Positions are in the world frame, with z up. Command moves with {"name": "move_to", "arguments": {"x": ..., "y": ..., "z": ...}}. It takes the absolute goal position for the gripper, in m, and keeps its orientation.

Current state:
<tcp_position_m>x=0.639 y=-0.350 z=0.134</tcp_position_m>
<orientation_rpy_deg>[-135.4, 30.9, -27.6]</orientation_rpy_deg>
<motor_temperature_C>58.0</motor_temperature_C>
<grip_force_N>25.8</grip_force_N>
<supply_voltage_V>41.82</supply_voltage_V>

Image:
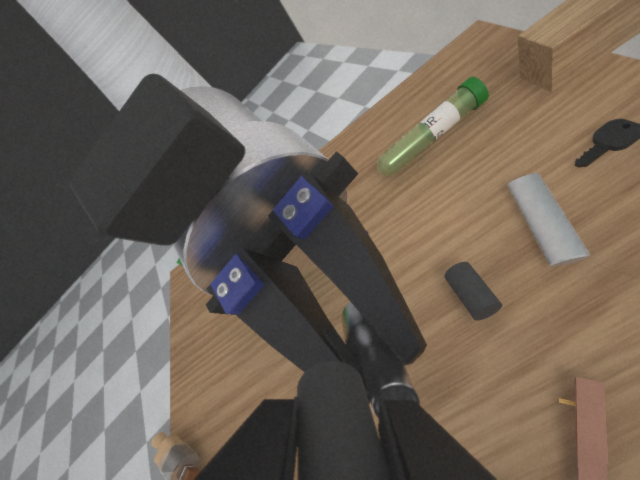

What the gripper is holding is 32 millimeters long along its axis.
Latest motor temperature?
58.0 C

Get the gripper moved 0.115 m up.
{"name": "move_to", "arguments": {"x": 0.639, "y": -0.350, "z": 0.249}}
